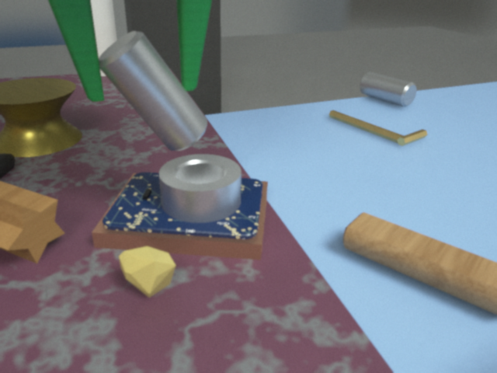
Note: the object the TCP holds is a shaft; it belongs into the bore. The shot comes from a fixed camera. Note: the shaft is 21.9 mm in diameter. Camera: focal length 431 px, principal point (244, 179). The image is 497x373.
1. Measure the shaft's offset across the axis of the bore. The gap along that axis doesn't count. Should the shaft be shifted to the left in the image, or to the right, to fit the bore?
It should be shifted to the right.

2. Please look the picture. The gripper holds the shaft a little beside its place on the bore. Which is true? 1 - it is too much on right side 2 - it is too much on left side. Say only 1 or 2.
2

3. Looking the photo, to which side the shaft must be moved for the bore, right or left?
Right

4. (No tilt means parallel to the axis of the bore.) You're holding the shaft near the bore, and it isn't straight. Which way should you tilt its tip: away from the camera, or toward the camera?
toward

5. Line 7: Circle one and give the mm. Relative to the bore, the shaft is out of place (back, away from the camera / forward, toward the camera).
Forward, toward the camera, 3.3 mm

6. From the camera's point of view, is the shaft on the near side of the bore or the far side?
The near side.

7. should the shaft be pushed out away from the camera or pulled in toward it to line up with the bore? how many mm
pushed out away from the camera, 3.3 mm

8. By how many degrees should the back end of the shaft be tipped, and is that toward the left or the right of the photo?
32°, toward the right.

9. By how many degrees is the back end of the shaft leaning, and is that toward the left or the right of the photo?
32°, toward the left.
